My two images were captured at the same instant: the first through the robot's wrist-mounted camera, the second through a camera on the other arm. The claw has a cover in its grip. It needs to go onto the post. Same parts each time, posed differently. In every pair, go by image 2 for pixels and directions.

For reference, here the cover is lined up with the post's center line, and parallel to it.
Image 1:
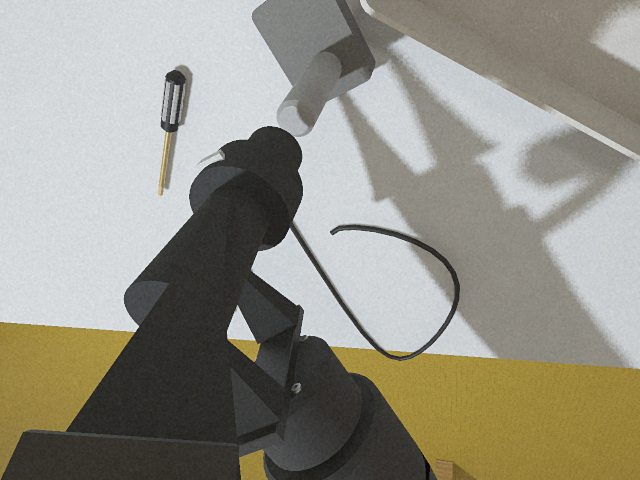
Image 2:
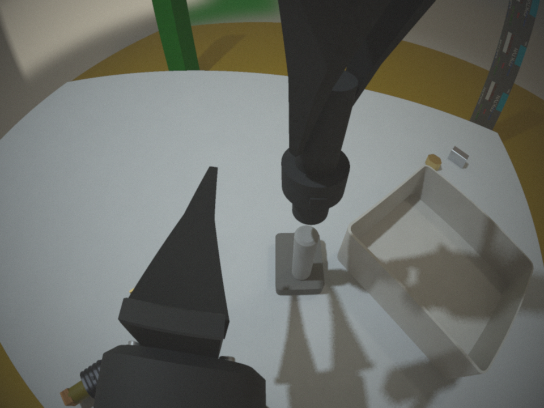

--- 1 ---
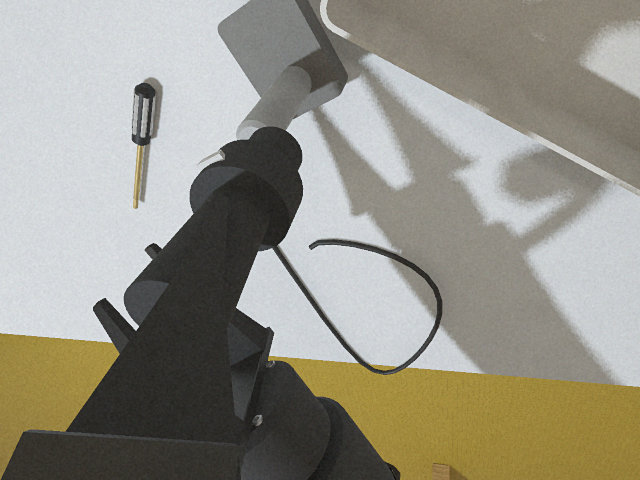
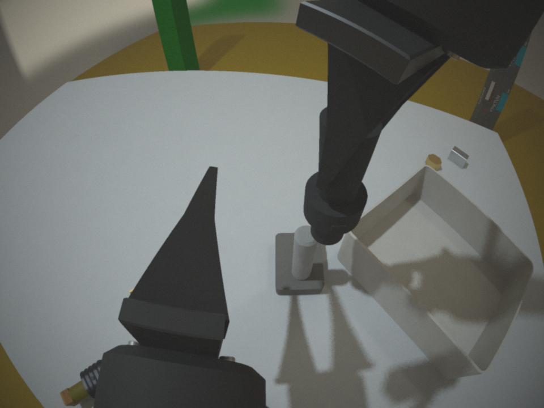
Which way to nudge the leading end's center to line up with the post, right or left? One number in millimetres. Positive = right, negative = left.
-13
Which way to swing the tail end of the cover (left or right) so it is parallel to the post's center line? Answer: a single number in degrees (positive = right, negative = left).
0
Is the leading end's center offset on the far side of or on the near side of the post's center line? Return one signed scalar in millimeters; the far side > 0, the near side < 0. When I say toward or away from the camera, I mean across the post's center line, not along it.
-1
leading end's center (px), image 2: [327, 230]
